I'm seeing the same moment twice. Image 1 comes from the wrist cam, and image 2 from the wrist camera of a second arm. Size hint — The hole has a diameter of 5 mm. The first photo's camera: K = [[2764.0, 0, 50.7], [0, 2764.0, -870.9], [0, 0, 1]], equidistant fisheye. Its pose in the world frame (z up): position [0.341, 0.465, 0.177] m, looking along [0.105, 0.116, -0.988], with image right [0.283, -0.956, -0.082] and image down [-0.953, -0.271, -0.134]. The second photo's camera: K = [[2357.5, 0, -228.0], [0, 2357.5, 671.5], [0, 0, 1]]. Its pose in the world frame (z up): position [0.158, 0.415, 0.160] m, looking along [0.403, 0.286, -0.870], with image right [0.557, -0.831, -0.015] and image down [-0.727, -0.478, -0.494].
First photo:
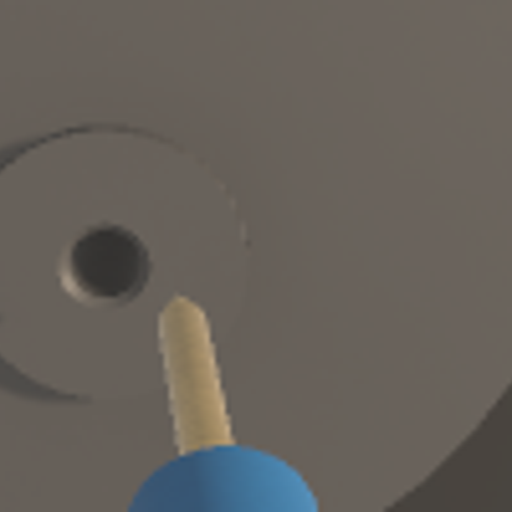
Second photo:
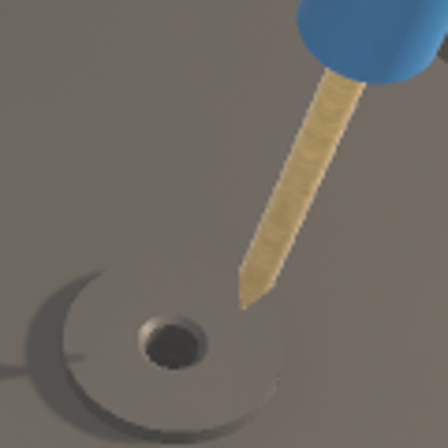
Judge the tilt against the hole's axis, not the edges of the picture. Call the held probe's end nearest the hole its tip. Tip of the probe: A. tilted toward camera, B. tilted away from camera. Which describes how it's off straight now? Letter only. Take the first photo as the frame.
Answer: A
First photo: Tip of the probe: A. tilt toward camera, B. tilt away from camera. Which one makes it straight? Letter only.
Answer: B
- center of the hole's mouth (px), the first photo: (104, 266)
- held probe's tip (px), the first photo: (177, 298)
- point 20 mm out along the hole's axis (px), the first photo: (84, 351)
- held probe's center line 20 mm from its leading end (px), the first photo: (198, 410)
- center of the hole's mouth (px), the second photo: (172, 342)
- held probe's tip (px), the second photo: (243, 307)
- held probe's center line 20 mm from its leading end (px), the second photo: (303, 170)
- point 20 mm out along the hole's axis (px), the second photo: (204, 195)
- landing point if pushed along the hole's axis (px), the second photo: (230, 357)
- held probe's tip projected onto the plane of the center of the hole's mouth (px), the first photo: (181, 270)
